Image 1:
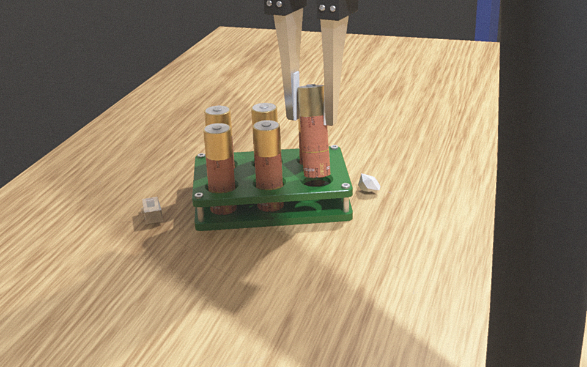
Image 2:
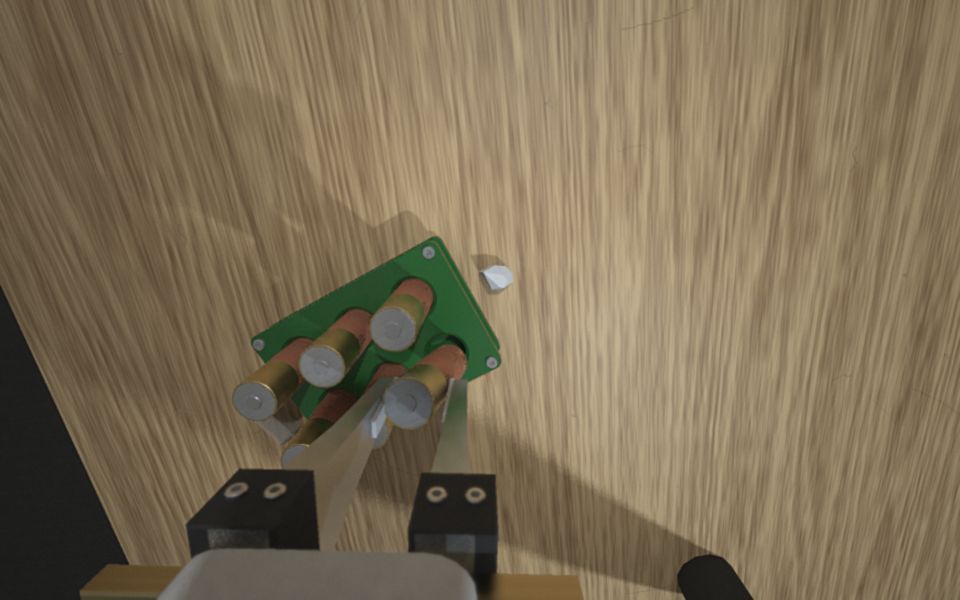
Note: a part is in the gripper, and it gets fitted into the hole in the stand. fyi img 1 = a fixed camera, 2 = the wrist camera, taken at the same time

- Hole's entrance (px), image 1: (316, 179)
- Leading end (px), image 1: (317, 175)
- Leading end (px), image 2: (448, 362)
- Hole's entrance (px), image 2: (446, 353)
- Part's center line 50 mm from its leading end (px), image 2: (423, 388)
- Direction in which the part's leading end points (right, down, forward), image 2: [0.15, -0.05, 0.99]
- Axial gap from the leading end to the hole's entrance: 5 mm
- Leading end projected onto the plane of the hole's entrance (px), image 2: (449, 358)
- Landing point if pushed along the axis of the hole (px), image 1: (317, 181)
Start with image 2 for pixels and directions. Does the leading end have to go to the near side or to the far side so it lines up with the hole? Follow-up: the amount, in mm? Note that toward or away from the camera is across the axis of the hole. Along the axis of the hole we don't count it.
Near side, 3 mm
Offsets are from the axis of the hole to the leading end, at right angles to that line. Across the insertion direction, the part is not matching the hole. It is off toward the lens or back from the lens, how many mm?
Back from the lens, 3 mm.
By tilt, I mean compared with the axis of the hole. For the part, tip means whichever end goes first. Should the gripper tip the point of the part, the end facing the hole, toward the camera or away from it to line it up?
Toward the camera
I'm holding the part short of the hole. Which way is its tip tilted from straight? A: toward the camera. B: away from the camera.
B
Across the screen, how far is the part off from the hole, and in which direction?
2 mm to the right
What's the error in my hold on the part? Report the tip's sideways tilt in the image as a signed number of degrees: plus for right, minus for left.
10°
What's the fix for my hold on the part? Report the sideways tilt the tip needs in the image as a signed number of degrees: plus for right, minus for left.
-10°
